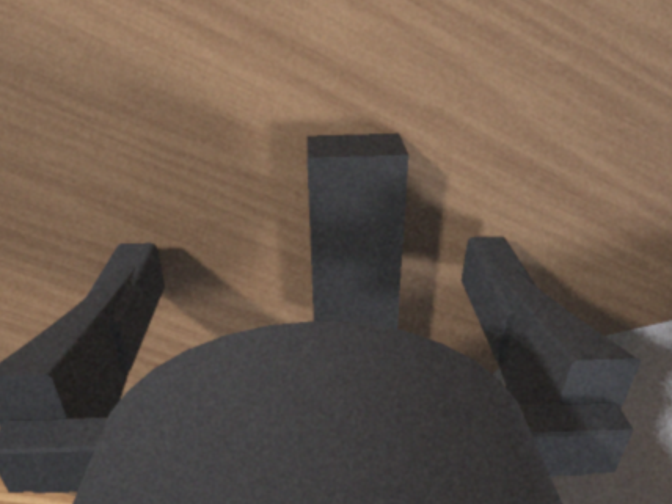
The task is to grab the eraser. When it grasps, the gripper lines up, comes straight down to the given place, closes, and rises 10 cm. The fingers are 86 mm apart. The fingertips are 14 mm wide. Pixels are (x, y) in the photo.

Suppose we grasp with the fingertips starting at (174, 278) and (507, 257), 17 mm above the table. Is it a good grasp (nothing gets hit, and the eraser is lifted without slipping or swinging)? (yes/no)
no
